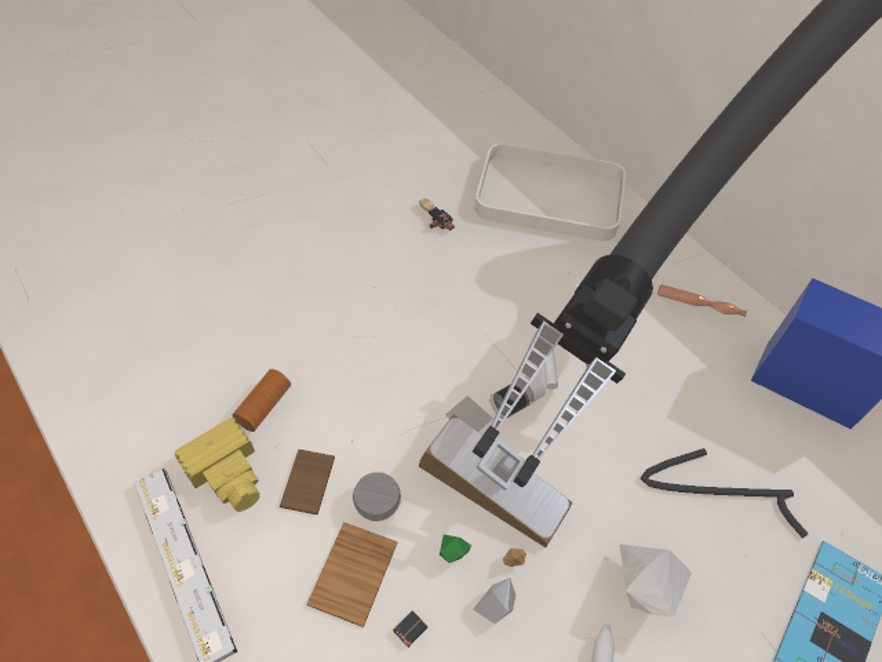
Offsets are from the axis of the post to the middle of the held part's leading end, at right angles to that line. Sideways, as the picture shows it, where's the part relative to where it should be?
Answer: Too far left
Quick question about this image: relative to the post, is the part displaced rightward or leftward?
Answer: It's displaced leftward.
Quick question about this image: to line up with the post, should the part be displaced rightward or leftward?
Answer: It should be displaced rightward.
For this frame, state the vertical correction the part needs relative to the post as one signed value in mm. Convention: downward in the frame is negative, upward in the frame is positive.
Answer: +6.2 mm
